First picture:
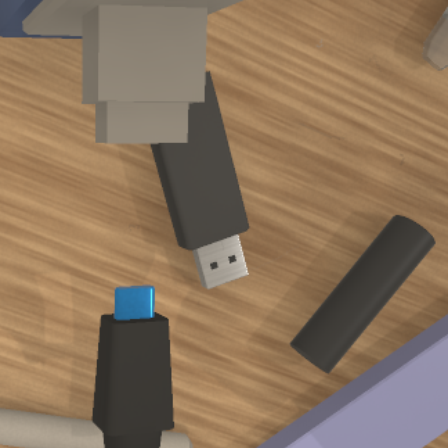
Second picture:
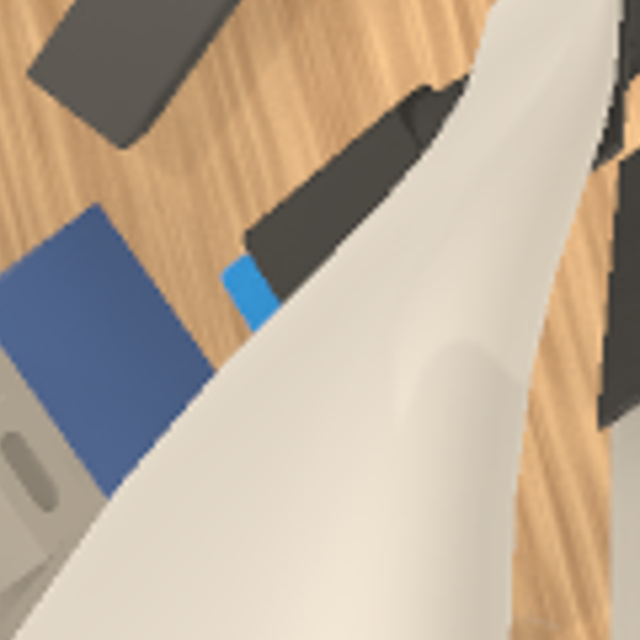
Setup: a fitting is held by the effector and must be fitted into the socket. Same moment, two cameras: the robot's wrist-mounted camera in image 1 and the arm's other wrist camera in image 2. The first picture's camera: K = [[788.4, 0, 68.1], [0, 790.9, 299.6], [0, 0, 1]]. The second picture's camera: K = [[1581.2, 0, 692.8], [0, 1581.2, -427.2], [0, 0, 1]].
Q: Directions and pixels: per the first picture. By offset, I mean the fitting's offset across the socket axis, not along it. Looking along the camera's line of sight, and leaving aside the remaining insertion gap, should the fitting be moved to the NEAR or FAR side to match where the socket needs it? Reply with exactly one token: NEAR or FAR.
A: NEAR
